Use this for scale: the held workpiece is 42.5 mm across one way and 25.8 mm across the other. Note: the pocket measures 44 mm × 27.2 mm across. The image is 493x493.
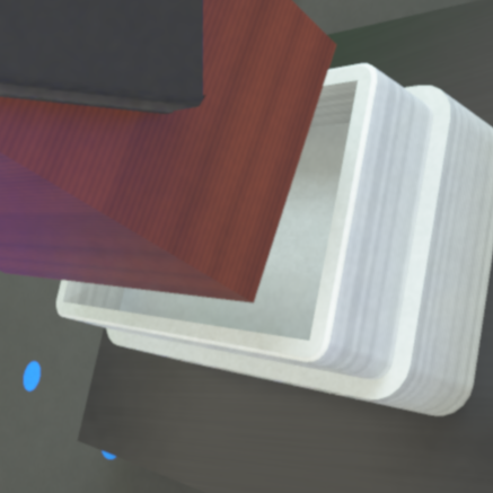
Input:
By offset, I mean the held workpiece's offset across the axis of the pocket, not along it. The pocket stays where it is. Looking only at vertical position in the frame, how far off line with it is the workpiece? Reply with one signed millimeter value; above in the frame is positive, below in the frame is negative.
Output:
+1.5 mm

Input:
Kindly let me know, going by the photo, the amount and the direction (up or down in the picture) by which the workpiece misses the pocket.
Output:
Up, 1.5 mm

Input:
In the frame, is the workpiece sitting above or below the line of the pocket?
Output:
Above

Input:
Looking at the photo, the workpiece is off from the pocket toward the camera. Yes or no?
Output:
Yes

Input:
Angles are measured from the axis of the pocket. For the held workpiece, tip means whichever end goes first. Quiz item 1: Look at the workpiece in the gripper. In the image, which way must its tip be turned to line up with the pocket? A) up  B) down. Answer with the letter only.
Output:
A

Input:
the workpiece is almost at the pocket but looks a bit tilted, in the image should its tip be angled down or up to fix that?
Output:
its tip should be angled up.

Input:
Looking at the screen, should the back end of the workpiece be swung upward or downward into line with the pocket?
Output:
downward
